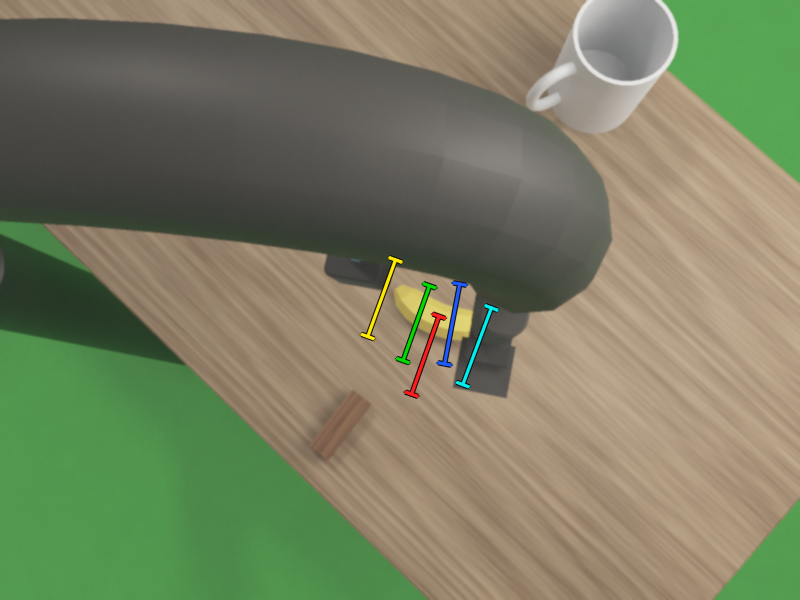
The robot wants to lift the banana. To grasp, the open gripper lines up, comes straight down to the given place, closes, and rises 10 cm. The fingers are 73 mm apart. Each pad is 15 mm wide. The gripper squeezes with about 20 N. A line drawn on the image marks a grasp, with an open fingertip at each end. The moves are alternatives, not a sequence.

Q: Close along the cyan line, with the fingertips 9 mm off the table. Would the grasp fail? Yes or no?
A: Yes

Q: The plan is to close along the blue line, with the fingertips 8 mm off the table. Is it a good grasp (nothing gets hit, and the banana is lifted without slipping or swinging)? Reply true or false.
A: true
